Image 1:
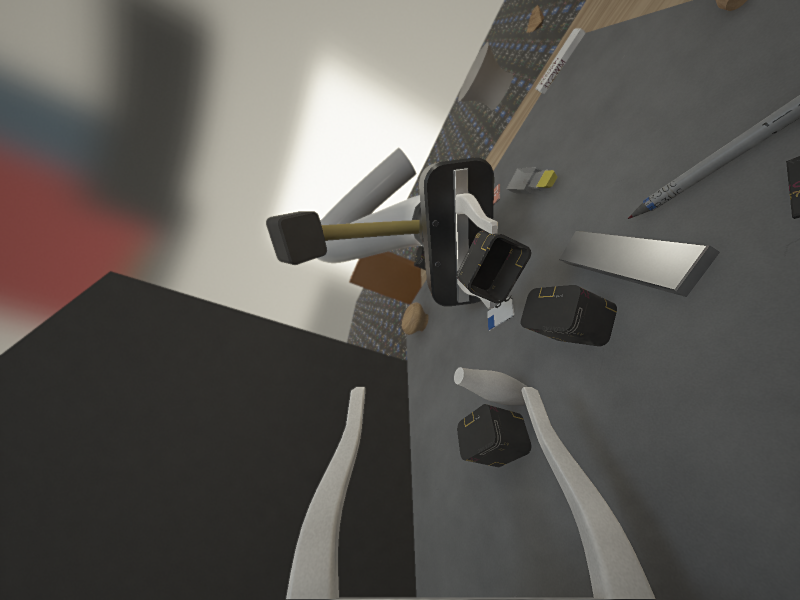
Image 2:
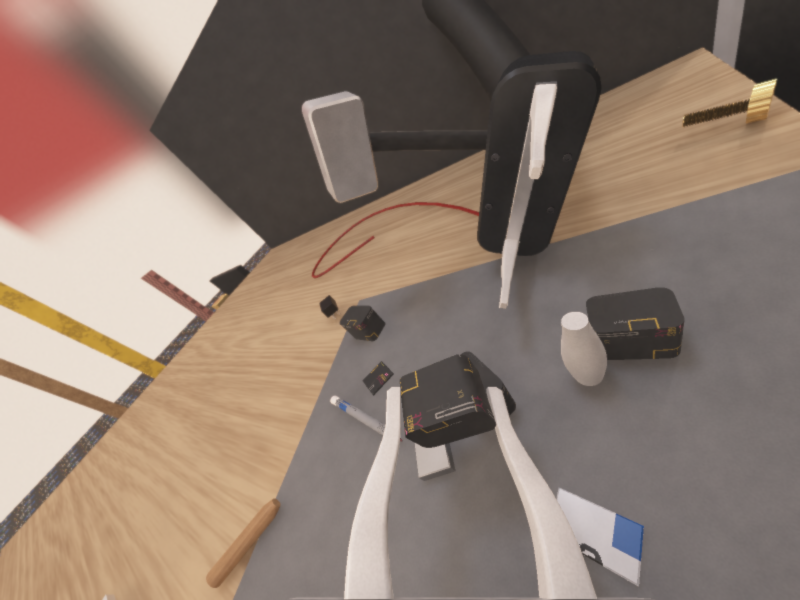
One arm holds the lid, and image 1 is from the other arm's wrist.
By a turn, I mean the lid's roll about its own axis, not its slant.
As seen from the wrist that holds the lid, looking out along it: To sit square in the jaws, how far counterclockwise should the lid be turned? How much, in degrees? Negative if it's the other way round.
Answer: -31
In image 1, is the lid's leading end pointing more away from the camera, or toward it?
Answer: toward
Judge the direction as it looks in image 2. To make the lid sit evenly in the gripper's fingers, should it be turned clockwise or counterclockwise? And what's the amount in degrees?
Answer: 31° clockwise
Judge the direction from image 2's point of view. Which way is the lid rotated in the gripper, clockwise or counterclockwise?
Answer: counterclockwise
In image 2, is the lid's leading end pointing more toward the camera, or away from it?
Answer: away
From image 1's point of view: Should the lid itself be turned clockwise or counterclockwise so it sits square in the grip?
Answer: counterclockwise
